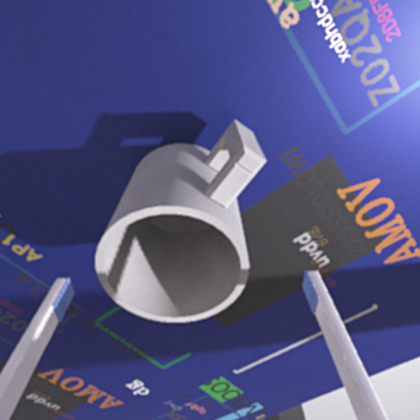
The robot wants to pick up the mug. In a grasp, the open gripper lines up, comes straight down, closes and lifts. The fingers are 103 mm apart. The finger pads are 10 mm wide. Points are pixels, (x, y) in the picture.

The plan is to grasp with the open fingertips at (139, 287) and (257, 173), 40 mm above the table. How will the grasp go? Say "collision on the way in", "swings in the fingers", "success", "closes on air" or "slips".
success
